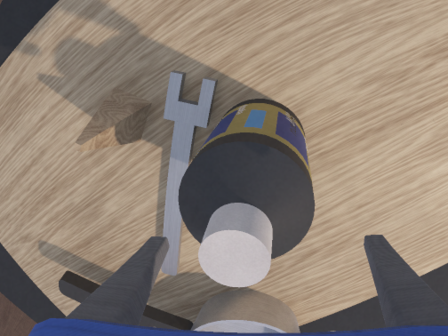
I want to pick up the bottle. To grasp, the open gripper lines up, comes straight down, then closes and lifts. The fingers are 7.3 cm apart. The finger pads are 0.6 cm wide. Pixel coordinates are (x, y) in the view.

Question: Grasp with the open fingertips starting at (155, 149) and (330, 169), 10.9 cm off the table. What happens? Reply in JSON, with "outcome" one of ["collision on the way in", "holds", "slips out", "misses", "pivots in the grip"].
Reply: {"outcome": "misses"}
